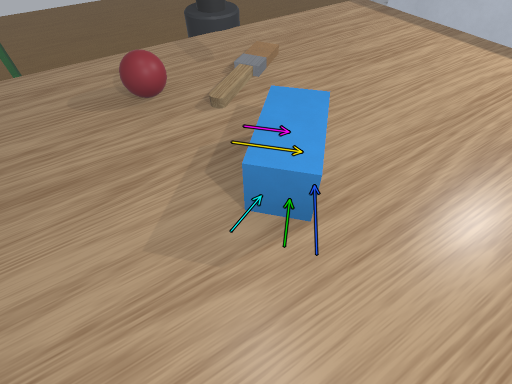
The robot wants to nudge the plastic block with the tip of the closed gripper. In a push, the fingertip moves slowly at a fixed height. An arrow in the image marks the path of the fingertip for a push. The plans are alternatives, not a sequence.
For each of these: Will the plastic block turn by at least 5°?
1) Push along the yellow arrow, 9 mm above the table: Yes.
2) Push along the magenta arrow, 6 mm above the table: Yes.
